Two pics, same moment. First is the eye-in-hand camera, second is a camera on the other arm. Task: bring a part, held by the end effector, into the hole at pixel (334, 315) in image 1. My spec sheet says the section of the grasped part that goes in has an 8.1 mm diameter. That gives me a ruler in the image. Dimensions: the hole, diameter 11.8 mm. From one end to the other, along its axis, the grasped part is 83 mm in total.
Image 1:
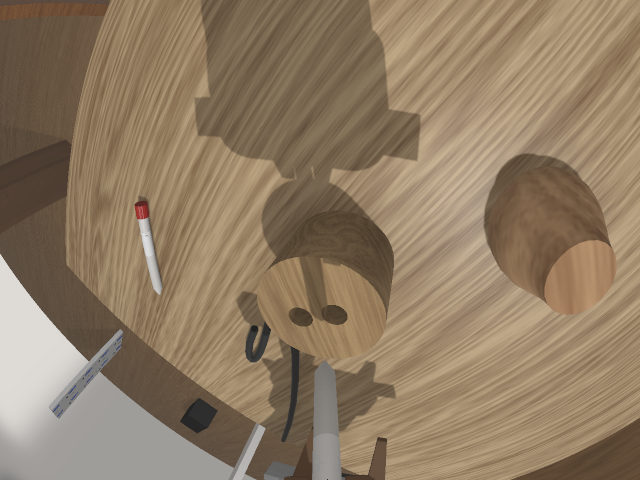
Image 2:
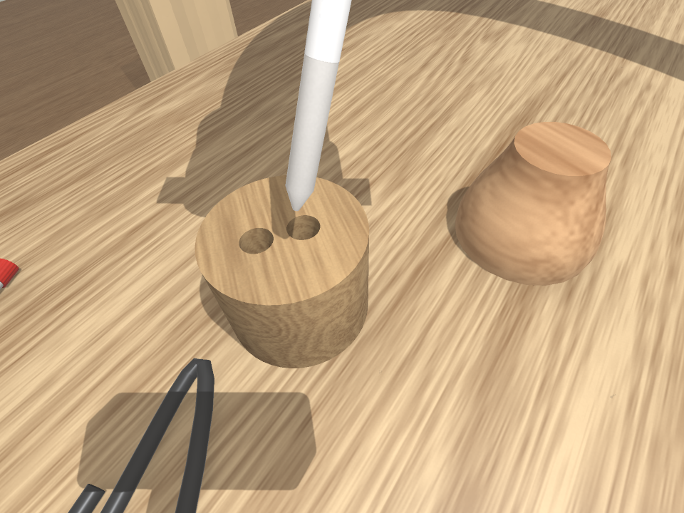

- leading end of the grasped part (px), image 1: (324, 362)
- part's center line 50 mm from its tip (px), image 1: (326, 463)
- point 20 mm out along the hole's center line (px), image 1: (322, 348)
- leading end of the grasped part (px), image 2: (295, 209)
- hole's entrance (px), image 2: (303, 227)
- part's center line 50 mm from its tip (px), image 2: (329, 12)
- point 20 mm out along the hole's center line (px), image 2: (295, 182)
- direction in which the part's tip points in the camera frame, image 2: [-0.22, 0.77, 0.60]
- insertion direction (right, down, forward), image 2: [0.04, 0.62, 0.78]
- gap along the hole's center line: 1.89 cm
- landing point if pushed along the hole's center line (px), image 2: (303, 250)
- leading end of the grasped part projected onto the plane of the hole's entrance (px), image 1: (335, 331)

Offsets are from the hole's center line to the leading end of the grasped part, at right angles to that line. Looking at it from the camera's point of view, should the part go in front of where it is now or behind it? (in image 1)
front

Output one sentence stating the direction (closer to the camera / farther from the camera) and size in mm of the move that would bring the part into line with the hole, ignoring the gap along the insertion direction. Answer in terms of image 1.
Move it 10.0 mm closer to the camera.

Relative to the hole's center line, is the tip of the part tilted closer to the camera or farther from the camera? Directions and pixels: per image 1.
farther
